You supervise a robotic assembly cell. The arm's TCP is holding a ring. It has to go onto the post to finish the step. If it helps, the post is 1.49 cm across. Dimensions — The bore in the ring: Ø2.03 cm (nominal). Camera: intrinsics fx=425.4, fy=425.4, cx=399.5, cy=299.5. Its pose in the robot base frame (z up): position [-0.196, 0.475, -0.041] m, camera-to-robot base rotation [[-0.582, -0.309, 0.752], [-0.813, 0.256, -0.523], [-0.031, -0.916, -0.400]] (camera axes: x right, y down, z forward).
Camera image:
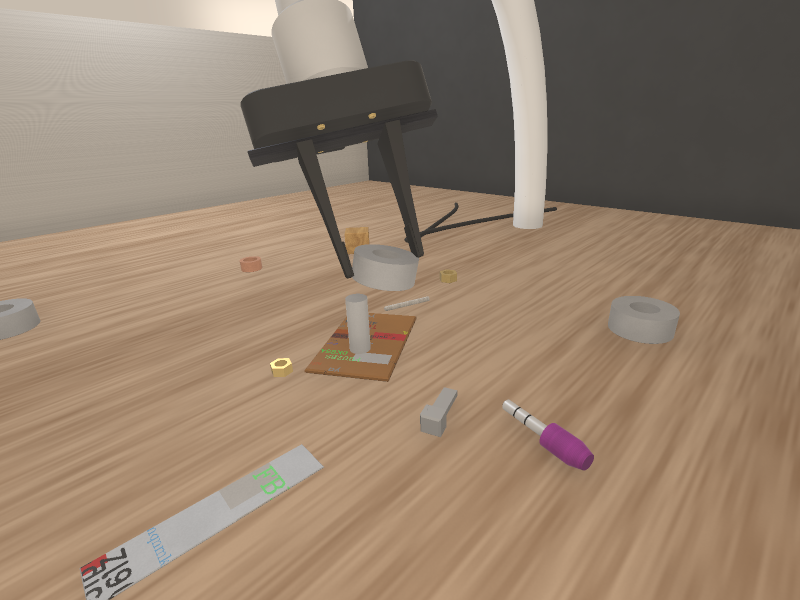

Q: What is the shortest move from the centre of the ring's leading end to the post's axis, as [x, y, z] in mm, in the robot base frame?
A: [-2.2, 23.6, 0.0]
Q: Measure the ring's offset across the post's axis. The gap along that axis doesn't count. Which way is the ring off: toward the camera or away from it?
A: Away from the camera, 13.9 mm.
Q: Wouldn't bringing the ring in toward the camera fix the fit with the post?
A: Yes
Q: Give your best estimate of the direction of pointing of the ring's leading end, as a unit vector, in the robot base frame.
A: [0.09, 0.17, -0.98]
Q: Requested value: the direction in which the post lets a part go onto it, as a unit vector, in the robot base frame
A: [0.00, 0.00, -1.00]
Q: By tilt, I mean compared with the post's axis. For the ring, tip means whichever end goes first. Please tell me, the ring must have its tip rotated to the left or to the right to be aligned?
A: To the right.
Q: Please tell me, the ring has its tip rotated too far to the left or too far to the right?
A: Too far to the left.
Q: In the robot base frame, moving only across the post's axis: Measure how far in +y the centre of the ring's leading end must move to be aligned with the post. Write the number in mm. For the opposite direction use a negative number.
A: 23.6
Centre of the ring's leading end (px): (383, 279)
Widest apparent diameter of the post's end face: 22 px
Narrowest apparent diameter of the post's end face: 9 px
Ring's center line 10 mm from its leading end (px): (385, 265)
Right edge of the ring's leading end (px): (414, 282)
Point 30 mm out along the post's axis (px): (352, 255)
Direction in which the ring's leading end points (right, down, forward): [-0.16, 0.92, 0.37]
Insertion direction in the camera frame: [0.03, 0.92, 0.40]
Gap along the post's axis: 7.1 mm
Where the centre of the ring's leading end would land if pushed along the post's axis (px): (383, 288)
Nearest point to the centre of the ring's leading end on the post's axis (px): (355, 288)
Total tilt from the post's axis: 11.1°
